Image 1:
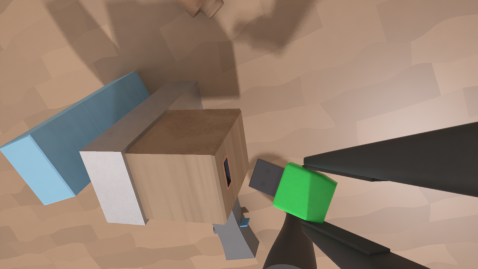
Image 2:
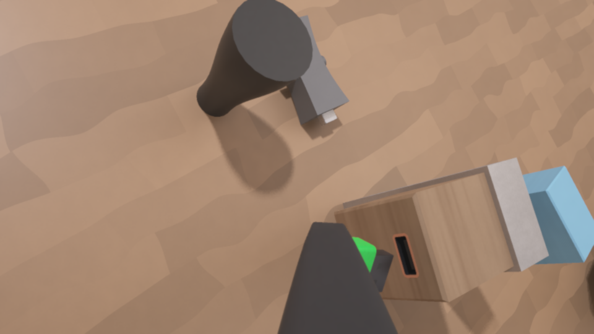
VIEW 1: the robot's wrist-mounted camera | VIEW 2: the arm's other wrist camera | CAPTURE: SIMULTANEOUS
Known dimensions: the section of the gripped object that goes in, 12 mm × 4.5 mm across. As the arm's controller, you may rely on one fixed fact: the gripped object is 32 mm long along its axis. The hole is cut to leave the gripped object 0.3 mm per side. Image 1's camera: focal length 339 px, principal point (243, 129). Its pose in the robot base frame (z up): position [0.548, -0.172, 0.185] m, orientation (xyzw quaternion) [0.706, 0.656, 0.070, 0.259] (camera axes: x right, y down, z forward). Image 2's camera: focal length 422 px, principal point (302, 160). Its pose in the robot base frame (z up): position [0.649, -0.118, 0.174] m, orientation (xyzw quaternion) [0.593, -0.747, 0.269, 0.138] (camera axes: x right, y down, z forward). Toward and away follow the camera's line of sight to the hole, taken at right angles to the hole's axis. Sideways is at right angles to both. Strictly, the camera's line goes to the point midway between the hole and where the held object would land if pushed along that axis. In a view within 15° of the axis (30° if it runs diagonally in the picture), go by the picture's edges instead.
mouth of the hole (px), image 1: (227, 172)
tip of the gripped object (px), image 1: (254, 172)
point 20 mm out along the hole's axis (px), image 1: (274, 173)
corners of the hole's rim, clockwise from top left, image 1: (226, 156), (231, 181), (228, 188), (223, 162)
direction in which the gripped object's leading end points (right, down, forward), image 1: [-0.89, -0.32, 0.32]
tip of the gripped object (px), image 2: (382, 270)
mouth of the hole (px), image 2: (405, 255)
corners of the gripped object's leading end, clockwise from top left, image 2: (382, 249), (394, 255), (382, 292), (371, 285)
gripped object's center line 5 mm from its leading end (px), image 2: (372, 271)
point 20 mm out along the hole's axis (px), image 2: (360, 274)
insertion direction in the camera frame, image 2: [0.81, -0.15, 0.57]
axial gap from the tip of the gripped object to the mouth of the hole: 12.1 mm
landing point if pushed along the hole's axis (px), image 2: (409, 259)
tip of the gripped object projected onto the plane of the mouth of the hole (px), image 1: (226, 171)
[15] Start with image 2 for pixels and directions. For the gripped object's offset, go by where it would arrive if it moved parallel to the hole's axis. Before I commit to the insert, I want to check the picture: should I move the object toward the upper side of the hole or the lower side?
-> Move it toward the upper side in the picture.
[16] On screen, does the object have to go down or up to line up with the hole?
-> Up
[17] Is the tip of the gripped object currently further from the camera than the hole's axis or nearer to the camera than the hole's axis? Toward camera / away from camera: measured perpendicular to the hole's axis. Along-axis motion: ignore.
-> nearer
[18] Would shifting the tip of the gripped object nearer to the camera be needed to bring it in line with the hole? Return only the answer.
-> no
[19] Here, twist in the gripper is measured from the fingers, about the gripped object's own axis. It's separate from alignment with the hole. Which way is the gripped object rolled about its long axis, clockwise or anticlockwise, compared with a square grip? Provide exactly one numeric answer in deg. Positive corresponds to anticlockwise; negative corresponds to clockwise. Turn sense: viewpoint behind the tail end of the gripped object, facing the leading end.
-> -1
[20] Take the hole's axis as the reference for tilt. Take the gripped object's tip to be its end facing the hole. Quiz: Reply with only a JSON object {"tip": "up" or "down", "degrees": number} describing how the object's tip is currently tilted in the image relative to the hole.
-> {"tip": "down", "degrees": 12}
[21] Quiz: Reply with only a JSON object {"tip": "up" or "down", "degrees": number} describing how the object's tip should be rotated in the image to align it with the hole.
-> {"tip": "up", "degrees": 12}
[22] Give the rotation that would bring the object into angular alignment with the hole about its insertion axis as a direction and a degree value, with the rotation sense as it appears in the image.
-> anticlockwise 29 deg
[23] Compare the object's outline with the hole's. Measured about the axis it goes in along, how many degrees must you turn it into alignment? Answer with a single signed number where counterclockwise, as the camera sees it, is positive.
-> +29 degrees
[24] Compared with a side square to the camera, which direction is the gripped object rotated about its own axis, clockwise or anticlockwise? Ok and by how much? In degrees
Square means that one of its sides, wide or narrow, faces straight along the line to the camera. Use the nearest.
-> clockwise, 27 degrees
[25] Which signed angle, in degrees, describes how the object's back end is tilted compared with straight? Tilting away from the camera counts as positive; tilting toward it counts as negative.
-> -16°
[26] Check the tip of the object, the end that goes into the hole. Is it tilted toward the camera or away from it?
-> Away from it
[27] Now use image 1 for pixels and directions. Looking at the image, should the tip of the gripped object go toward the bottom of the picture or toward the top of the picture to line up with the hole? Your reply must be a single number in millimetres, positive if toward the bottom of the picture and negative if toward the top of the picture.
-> +0.5
